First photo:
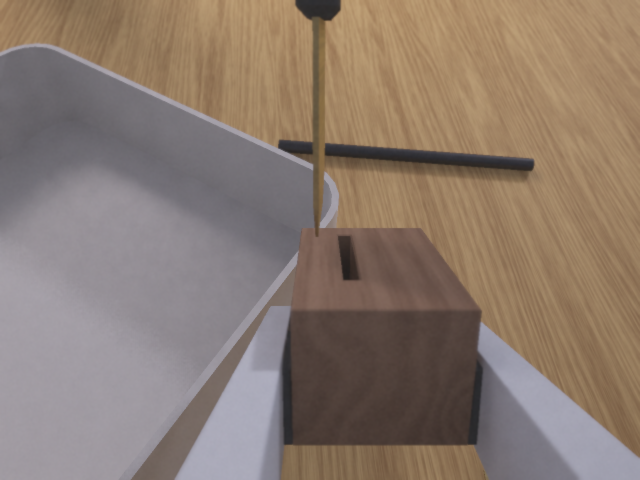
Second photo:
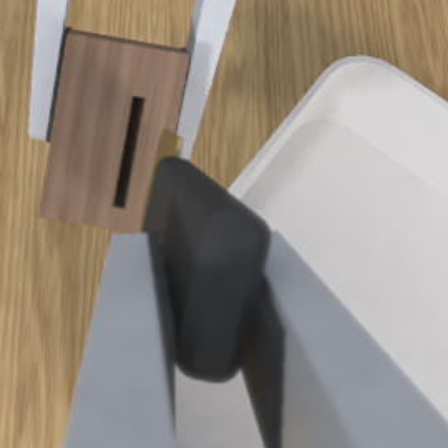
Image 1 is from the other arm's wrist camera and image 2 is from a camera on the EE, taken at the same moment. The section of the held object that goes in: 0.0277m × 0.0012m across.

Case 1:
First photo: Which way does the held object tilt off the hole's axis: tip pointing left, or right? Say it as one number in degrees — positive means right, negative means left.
0
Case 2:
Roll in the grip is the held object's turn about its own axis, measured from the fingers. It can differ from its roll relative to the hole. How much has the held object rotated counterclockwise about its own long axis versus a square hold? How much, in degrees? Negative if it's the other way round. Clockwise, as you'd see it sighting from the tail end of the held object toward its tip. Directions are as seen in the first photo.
-14
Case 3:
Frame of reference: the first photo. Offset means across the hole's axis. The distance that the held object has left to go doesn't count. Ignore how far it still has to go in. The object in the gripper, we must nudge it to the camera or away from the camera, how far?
To the camera, 4.6 mm.
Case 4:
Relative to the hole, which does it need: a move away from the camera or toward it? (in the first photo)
toward
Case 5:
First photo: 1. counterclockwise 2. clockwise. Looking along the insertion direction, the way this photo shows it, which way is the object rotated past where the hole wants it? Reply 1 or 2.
2
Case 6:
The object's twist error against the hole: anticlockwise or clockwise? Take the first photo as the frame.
The twist error is clockwise.
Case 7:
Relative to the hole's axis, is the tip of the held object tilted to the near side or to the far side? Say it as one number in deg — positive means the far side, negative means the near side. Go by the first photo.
6
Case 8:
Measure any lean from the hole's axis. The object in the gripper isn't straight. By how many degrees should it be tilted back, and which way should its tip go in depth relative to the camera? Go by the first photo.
6°, tip toward the camera
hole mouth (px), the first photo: (347, 254)
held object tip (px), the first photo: (319, 218)
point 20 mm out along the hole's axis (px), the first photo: (348, 163)
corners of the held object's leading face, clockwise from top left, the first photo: (320, 203), (322, 203), (318, 236), (315, 236)
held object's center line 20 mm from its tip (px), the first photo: (319, 129)
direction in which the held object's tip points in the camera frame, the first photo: [0.00, 0.92, 0.39]
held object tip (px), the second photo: (150, 180)
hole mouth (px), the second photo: (129, 153)
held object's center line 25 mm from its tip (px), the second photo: (159, 194)
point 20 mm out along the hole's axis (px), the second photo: (131, 169)
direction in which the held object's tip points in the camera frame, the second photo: [-0.05, -0.08, 1.00]
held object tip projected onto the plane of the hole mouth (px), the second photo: (149, 174)
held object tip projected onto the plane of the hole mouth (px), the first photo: (319, 247)
